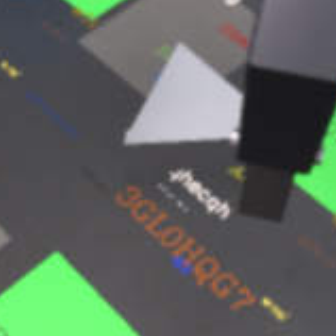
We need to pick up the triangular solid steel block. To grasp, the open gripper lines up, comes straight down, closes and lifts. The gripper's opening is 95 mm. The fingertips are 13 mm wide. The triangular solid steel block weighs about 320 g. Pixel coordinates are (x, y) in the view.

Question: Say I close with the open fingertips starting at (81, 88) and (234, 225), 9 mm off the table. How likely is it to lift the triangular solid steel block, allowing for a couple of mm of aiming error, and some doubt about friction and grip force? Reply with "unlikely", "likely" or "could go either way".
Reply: could go either way
